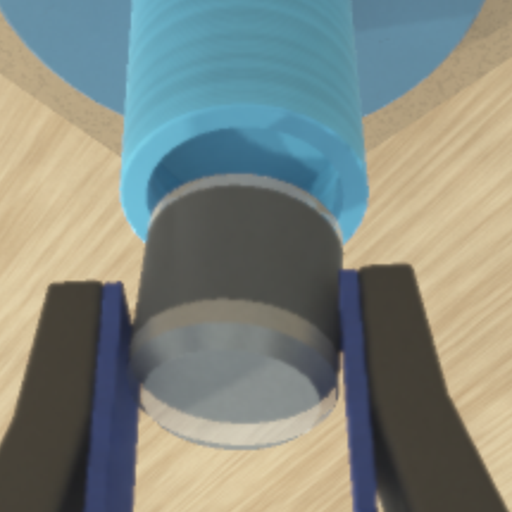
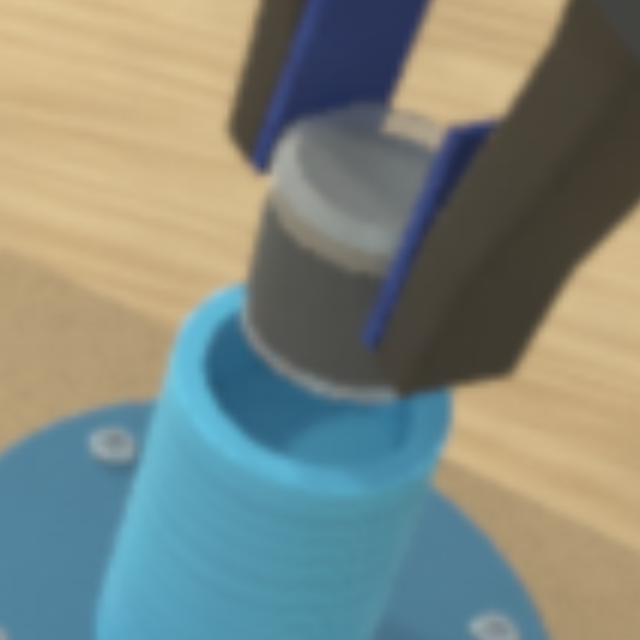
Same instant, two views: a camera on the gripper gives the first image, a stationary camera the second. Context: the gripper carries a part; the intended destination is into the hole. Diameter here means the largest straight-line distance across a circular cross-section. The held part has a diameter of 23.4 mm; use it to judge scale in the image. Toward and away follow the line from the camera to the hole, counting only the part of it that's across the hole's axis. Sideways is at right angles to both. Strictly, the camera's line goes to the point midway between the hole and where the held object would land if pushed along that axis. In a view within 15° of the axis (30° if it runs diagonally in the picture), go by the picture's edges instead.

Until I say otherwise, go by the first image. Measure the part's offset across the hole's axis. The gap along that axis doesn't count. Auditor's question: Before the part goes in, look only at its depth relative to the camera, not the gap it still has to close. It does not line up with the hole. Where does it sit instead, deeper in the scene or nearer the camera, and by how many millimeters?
Nearer the camera, 2.0 mm
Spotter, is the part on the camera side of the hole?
Yes
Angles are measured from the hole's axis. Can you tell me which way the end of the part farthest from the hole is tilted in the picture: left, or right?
Left
